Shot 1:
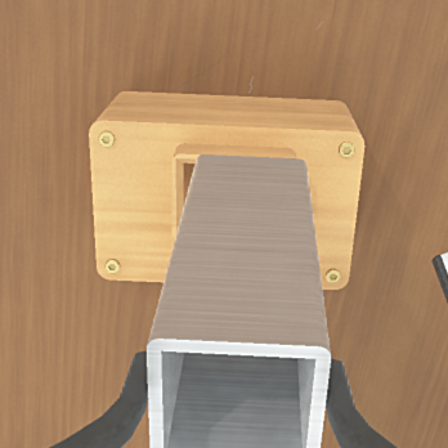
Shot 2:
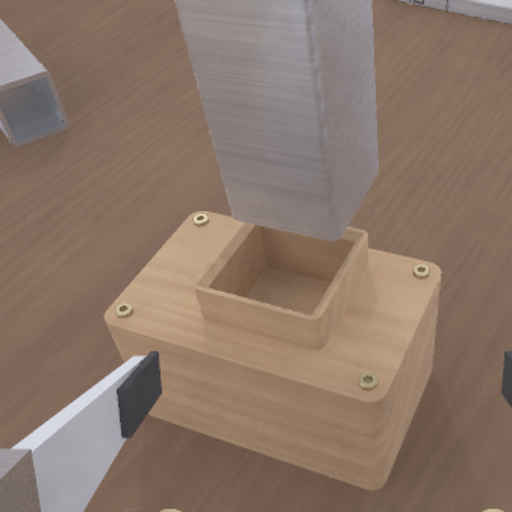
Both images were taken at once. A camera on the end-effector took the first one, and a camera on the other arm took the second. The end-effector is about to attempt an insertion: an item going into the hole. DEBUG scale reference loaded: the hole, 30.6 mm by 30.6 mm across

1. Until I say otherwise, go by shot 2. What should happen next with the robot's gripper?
Tilt the item's back end 2° to the right and 3° away from the viewer, pivoting on its tip. Move the item 8.5 mm to the left and 5.4 mm toward the viewer. Then guide it straight in.

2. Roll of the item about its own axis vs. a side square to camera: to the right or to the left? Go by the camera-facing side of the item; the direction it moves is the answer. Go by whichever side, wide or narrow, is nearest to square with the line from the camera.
Left

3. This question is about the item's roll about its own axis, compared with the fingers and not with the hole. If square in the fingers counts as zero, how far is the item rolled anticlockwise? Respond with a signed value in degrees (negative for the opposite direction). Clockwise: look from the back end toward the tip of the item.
0
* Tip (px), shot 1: (249, 208)
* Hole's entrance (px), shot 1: (233, 216)
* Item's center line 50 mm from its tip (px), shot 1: (243, 301)
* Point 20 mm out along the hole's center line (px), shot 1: (230, 242)
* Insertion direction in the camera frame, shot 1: [0.02, -0.45, 0.89]
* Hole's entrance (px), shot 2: (282, 258)
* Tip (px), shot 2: (306, 193)
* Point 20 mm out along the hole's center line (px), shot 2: (273, 196)
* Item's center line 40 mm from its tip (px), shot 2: (284, 38)
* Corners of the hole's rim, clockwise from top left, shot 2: (258, 214), (355, 236), (311, 309), (206, 282)
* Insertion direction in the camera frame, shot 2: [0.06, 0.64, 0.76]
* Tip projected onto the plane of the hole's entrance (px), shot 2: (311, 242)
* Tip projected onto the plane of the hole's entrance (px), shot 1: (249, 189)
